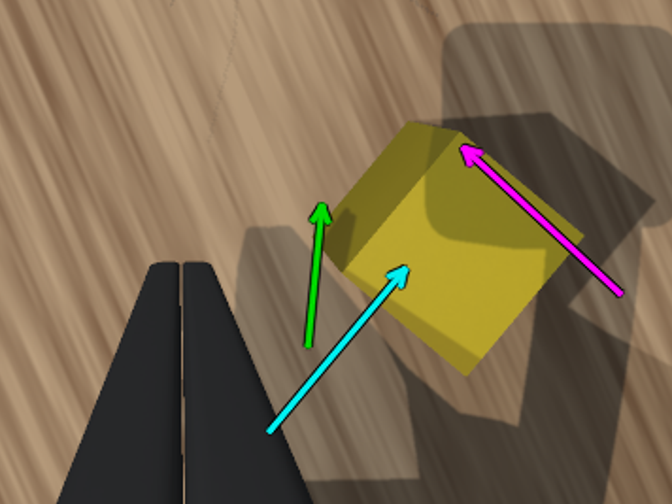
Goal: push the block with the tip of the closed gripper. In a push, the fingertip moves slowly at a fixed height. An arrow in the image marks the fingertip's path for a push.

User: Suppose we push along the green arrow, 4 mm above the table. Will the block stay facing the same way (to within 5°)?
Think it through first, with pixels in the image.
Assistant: The push goes from (308, 345) to (322, 206).
In the image, it goes mostly up.
The center of mass is at (434, 236). Projected to the push's height, it's at (416, 224).
The push's line passes left of the center of mass.
Pushing up, left of the center of mass, turns it clockwise.
Answer: No
